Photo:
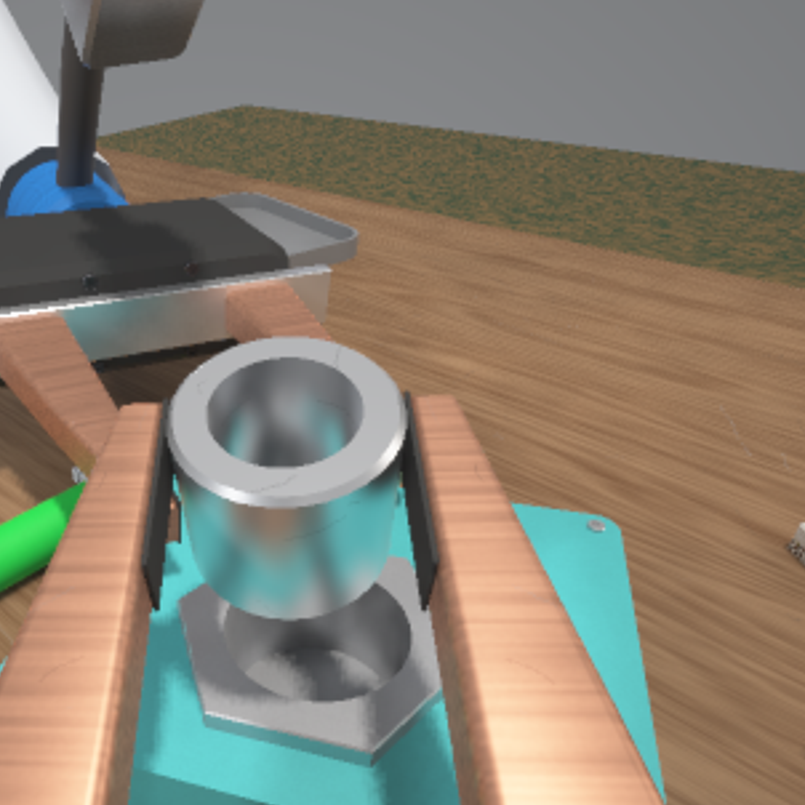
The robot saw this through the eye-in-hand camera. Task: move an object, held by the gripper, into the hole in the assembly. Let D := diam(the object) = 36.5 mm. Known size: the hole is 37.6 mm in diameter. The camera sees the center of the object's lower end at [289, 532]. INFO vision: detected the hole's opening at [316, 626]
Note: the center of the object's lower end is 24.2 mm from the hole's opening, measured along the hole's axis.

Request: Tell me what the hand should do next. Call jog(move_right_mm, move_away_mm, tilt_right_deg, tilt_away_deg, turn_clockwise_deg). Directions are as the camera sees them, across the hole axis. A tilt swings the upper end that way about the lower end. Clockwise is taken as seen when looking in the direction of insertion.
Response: jog(5.8, -0.1, 2, 15, 0)
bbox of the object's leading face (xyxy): [191, 459, 390, 619]
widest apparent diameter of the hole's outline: 187 px
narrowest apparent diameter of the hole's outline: 136 px
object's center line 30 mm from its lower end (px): [284, 416]
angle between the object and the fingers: 89°
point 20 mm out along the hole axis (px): [320, 551]
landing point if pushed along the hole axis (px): [287, 624]
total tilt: 15°
